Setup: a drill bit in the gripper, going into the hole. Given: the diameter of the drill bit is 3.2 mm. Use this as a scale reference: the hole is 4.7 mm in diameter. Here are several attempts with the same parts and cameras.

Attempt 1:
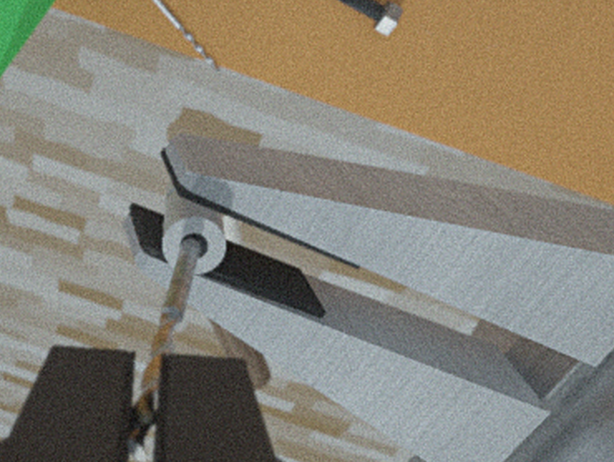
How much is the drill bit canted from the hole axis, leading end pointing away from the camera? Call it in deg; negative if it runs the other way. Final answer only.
+2

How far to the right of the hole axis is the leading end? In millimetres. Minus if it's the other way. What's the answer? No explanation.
-0.6

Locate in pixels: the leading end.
(190, 247)

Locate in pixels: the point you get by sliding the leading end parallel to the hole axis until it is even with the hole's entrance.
(190, 246)

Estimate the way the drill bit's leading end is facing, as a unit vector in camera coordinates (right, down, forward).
[0.14, -0.47, 0.87]

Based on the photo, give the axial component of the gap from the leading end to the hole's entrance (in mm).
0.3 mm

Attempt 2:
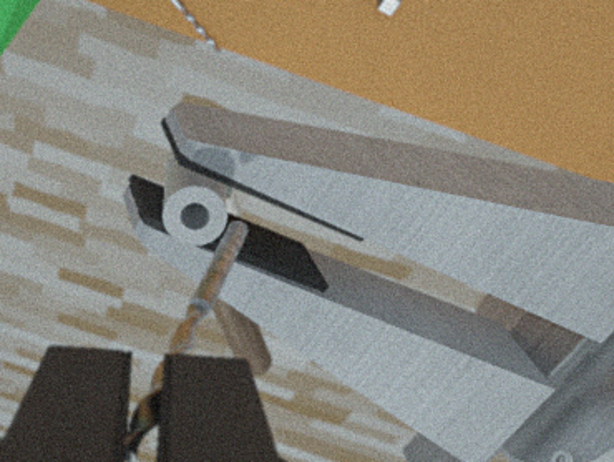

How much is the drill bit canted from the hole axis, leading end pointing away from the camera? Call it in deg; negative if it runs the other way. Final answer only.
-1

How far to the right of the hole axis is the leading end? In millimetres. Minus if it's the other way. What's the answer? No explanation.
+6.7

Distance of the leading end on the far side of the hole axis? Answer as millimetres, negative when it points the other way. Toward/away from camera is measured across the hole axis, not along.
+1.9

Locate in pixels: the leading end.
(238, 229)

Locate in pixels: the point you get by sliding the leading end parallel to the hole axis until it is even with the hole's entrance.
(237, 224)

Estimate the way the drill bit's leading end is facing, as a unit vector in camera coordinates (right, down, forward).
[0.29, -0.52, 0.80]

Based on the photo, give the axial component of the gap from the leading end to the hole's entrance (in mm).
1.9 mm

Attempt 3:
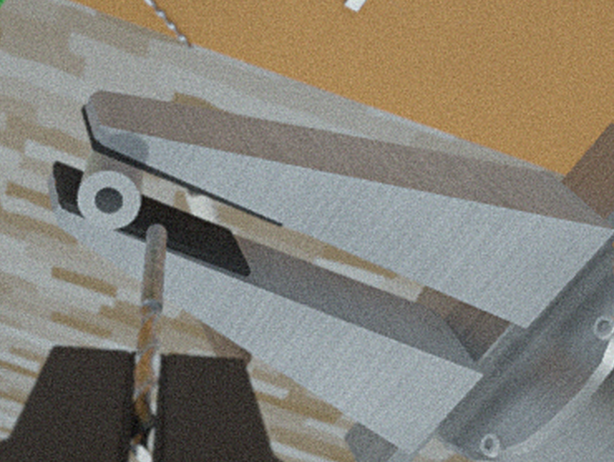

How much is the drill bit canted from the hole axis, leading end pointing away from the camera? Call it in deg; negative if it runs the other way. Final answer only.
0

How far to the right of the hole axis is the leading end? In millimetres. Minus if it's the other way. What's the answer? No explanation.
+8.4

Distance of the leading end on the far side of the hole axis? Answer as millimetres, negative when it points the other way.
+2.5

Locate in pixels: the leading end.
(156, 232)

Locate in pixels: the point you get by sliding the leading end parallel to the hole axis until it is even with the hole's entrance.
(157, 221)

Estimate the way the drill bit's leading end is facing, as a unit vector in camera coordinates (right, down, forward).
[0.03, -0.51, 0.86]

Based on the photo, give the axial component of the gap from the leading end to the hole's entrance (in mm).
4.2 mm

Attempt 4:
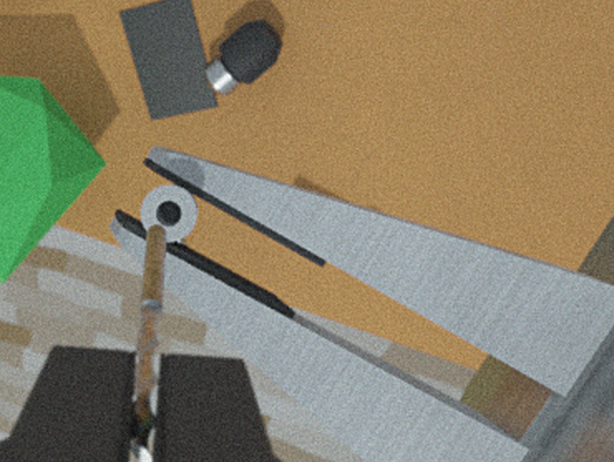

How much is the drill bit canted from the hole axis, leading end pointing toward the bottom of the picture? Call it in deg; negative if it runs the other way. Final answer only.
-22

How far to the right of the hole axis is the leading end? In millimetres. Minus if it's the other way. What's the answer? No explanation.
-1.2

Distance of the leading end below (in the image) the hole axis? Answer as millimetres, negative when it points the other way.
+2.4

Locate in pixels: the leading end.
(156, 232)

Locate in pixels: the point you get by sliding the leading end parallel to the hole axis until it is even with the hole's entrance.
(162, 226)

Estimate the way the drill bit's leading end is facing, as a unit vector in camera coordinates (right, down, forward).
[0.03, -0.51, 0.86]

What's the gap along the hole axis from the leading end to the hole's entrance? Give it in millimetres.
Unclear when looking along the axis: probably 10 to 27 mm. A look from the side would help.

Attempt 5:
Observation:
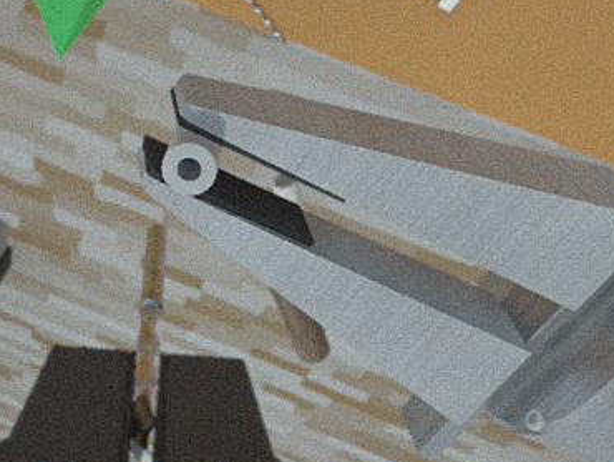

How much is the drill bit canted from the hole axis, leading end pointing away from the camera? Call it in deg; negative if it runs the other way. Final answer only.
+2

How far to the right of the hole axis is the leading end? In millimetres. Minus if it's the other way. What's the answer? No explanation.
-1.9

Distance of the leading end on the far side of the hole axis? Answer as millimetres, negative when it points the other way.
+1.0

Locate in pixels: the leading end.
(156, 232)

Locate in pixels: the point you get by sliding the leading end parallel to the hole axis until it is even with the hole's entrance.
(177, 171)

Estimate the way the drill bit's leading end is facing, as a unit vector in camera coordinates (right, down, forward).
[0.03, -0.51, 0.86]

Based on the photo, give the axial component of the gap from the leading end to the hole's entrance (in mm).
26.9 mm

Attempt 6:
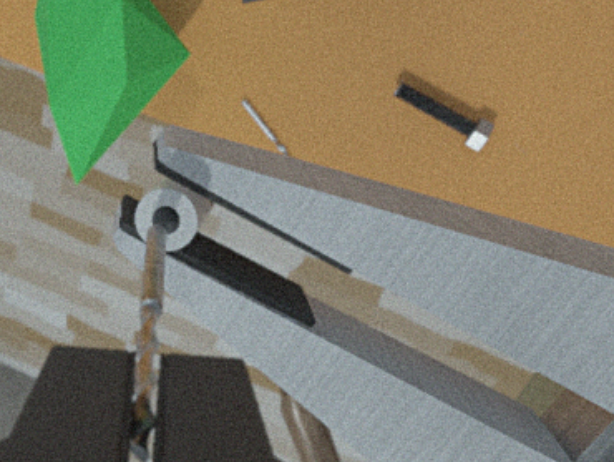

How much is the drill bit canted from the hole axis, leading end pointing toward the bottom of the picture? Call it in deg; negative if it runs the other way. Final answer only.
-11

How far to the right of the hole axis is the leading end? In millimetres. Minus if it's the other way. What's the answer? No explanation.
-1.2

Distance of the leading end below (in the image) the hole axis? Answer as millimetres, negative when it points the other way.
+1.8

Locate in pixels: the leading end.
(156, 232)

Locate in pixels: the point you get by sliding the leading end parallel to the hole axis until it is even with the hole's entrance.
(158, 230)

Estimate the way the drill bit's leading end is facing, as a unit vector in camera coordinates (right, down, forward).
[0.03, -0.51, 0.86]

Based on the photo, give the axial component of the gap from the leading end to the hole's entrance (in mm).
1.4 mm

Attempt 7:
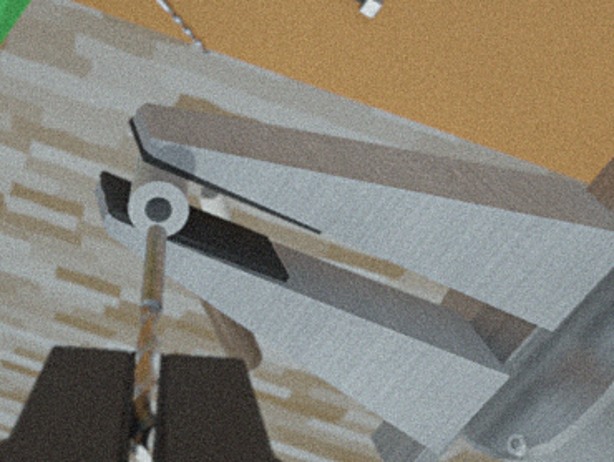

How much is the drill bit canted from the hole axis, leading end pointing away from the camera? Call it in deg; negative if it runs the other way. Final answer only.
0

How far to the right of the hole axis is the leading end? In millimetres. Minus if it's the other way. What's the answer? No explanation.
0.0

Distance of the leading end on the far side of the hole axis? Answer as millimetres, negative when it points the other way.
0.0

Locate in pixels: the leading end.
(156, 232)

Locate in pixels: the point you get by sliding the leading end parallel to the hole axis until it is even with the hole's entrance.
(158, 209)

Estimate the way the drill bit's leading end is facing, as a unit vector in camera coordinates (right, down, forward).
[0.03, -0.51, 0.86]

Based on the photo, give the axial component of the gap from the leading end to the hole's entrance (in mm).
9.1 mm

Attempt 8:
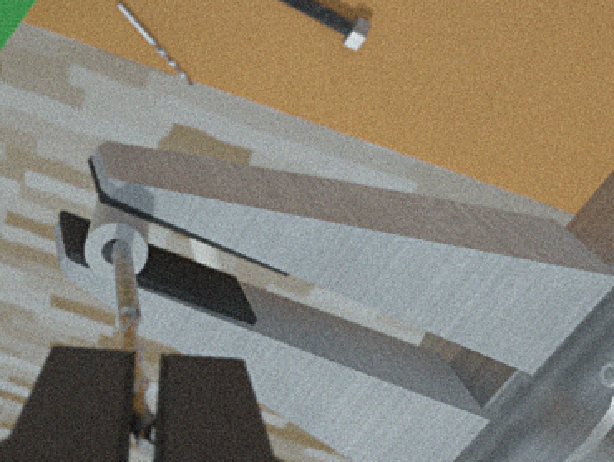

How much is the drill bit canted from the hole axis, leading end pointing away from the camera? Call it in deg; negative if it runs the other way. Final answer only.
+3

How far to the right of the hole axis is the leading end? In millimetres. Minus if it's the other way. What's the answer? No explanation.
+0.8

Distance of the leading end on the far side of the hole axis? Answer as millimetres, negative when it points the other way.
-1.0

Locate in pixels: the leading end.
(121, 248)

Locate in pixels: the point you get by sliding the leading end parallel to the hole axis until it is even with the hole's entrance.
(121, 247)

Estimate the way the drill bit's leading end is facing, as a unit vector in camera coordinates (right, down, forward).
[-0.09, -0.46, 0.88]

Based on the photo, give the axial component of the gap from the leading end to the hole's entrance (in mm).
0.3 mm
